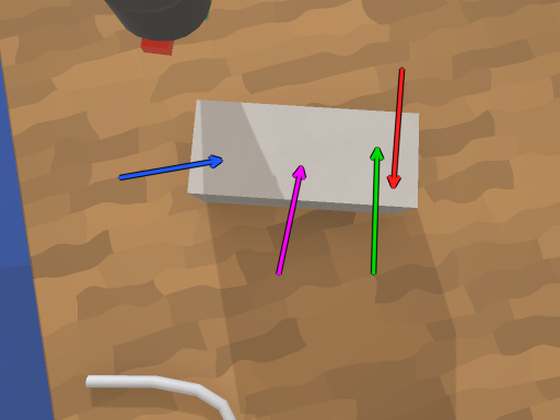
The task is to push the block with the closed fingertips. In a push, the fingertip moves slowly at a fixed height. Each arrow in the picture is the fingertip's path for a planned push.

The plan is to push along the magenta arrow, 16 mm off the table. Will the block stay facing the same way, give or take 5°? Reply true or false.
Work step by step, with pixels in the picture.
The push goes from [278, 273] to [301, 168].
In the picture, it goes mostly up.
The center of mass is at [303, 161]. Projected to the push's height, it's at [302, 165].
The push's line passes through the center of mass.
Pushing up, through the center of mass, slides it with almost no turn.
Answer: true
